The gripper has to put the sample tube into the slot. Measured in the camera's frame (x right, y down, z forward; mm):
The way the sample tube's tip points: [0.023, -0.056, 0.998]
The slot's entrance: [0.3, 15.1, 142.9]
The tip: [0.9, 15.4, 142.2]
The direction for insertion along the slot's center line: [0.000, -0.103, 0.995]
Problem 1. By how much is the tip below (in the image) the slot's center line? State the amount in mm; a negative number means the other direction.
+0.2

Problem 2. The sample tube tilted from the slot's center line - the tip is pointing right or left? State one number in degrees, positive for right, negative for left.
+1.3

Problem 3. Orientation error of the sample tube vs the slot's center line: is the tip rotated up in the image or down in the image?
down

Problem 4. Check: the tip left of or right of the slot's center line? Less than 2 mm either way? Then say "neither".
neither
